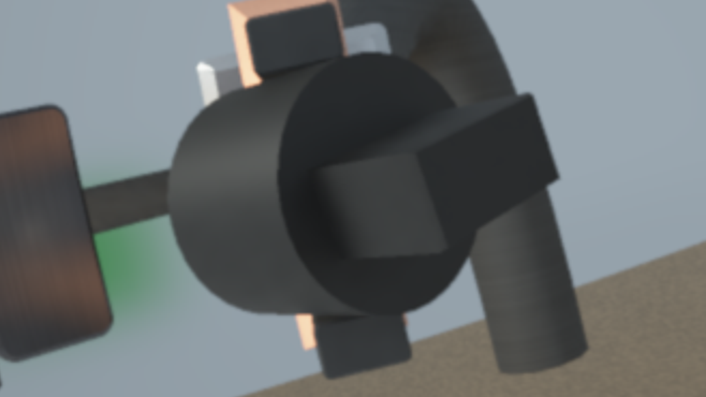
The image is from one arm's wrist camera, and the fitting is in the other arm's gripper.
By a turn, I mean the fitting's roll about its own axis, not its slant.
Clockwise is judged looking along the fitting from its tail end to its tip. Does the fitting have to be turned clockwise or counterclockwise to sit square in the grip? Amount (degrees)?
9 degrees counterclockwise
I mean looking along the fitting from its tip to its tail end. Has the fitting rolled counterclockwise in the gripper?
yes
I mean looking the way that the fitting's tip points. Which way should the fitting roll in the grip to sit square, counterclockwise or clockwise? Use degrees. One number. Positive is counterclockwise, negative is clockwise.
9
